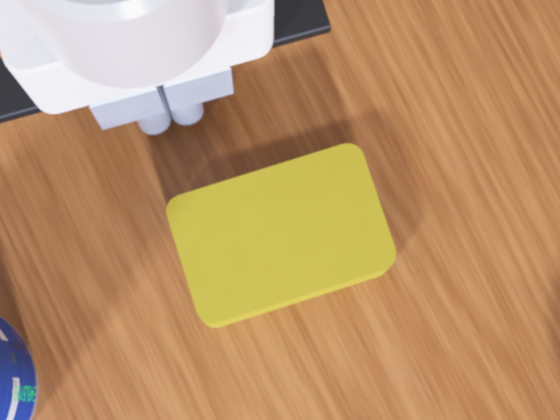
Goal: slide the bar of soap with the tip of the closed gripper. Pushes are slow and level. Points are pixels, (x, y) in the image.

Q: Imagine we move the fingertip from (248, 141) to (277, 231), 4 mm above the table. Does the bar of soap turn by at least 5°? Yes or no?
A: No

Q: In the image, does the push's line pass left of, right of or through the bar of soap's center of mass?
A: Through it

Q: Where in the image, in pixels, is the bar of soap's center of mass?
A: (280, 236)

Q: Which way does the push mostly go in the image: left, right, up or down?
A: down
